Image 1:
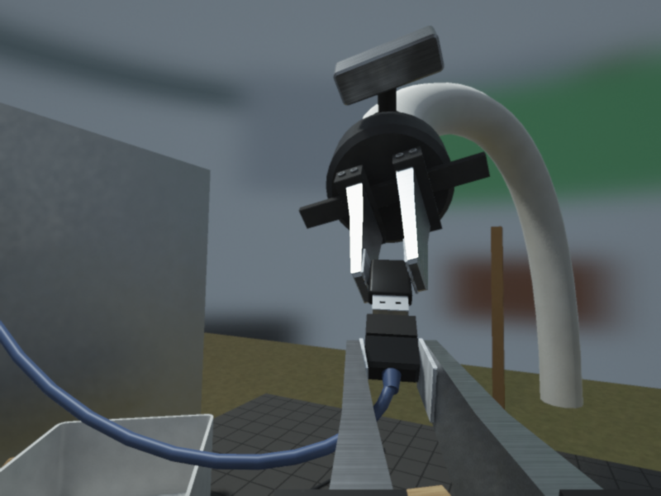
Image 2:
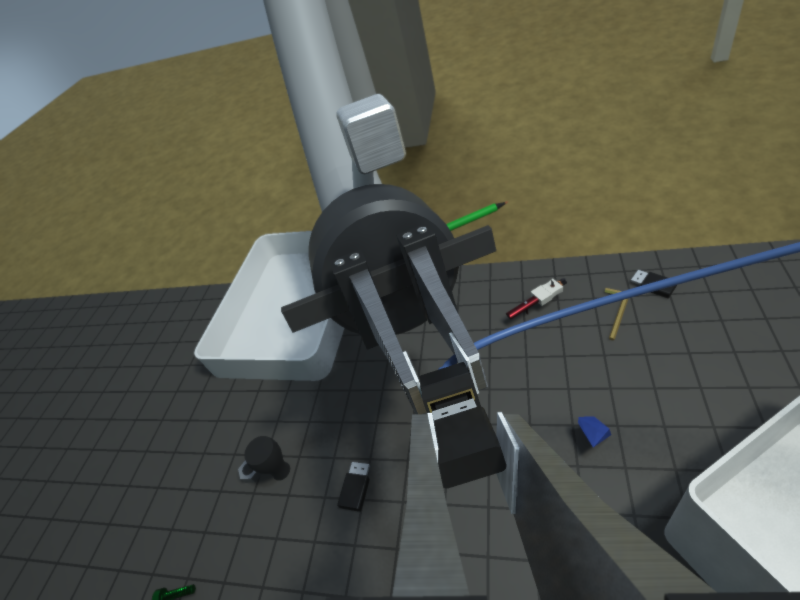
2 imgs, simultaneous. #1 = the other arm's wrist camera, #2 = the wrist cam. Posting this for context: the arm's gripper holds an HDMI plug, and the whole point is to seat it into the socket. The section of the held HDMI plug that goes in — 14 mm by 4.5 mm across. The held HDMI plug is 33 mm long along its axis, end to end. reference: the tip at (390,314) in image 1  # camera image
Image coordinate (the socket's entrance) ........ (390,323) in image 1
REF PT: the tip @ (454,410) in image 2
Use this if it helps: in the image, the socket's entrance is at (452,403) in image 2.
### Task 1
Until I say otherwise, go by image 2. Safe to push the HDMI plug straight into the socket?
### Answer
Yes. It's lined up and straight, so guide it straight in.
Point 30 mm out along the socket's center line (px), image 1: (390,276)
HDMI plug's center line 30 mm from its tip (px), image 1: (389,269)
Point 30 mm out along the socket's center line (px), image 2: (465,450)
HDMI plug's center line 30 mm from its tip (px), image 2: (469,461)
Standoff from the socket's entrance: 5 mm
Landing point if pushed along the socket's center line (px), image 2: (452,403)
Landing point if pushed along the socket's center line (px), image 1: (390,323)
